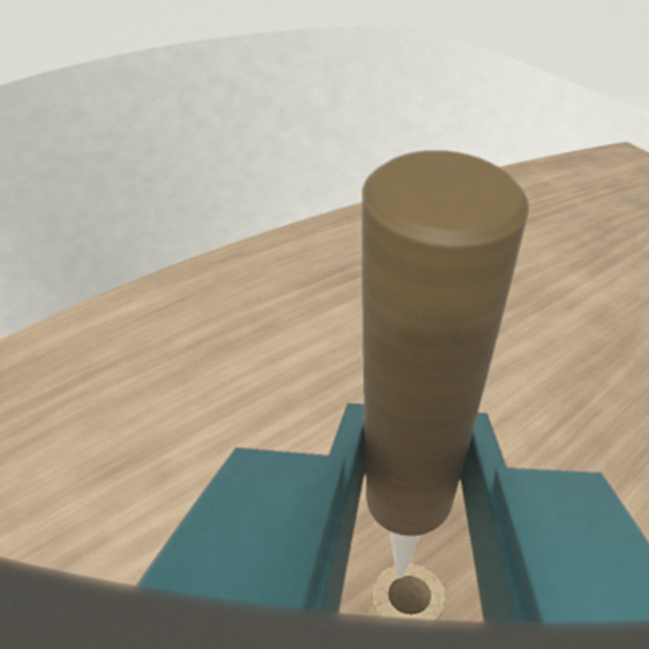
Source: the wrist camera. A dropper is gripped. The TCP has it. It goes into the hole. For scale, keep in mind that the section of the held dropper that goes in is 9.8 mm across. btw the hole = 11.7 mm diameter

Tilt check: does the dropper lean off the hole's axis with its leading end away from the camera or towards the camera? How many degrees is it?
10 degrees away
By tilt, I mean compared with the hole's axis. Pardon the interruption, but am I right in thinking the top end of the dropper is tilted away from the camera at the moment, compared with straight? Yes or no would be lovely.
No
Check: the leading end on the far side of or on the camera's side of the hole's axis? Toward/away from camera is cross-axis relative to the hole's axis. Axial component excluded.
Far side
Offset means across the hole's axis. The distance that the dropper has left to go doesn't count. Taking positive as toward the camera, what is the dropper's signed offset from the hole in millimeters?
-4 mm
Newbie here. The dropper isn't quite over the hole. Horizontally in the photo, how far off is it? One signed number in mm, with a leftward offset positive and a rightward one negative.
+4 mm
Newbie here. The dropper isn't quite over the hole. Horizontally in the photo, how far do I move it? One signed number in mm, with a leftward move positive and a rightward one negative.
-4 mm
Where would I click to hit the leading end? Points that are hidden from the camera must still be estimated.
(400, 574)
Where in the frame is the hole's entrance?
(409, 594)
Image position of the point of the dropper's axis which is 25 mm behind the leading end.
(404, 541)
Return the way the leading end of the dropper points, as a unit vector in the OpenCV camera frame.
[-0.06, 0.57, 0.82]
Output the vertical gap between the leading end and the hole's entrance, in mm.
2
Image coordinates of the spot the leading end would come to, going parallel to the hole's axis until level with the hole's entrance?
(399, 578)
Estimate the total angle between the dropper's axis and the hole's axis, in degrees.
10
